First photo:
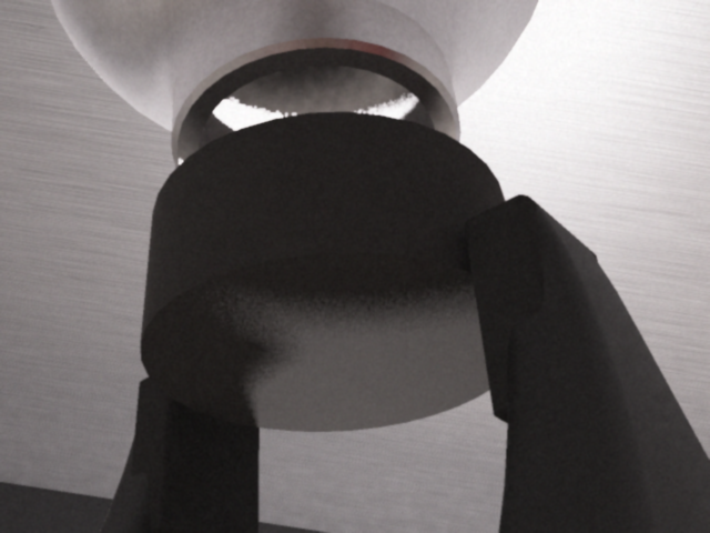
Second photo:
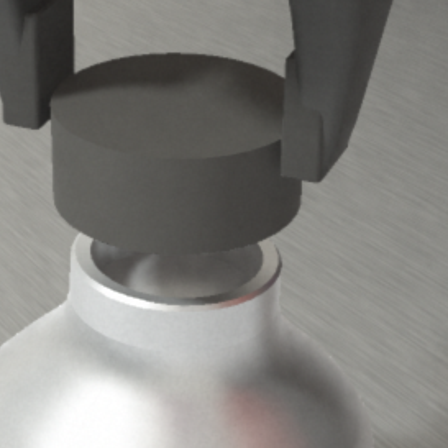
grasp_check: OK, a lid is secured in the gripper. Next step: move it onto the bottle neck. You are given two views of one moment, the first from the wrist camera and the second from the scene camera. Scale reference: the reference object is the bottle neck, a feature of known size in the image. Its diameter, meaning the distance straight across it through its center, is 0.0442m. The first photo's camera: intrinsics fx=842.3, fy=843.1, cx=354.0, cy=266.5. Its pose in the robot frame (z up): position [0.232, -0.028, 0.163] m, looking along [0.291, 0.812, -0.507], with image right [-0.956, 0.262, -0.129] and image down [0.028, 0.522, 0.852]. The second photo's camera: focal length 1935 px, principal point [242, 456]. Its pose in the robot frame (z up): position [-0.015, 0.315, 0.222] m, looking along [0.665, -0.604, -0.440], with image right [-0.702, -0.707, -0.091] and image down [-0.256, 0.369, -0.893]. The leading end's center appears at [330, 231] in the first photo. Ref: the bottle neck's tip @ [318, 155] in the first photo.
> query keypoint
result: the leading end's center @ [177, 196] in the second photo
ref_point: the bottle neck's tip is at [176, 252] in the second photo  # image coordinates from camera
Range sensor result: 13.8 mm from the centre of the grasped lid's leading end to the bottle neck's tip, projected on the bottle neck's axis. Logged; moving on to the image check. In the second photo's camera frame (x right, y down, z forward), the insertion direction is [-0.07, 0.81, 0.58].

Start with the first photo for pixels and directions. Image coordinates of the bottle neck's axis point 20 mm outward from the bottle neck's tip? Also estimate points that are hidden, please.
[328, 263]
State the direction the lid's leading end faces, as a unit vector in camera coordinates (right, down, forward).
[-0.05, -0.84, 0.54]
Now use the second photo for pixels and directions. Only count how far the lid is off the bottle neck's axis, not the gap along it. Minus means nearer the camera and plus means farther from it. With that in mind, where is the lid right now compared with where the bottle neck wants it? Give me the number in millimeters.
-1 mm
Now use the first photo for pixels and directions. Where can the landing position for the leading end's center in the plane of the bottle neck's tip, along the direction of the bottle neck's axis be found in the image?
[324, 159]
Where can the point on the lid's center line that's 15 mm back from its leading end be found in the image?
[335, 322]
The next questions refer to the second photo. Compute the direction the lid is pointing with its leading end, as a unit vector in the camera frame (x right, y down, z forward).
[-0.03, 0.83, 0.56]
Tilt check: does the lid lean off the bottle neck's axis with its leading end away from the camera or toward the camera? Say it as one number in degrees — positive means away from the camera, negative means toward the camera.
-1
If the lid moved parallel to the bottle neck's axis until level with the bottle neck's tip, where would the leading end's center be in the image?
[174, 255]
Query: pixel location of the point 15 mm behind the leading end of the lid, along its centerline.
[178, 128]
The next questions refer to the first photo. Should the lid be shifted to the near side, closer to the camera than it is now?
Yes
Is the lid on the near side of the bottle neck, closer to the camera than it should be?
No
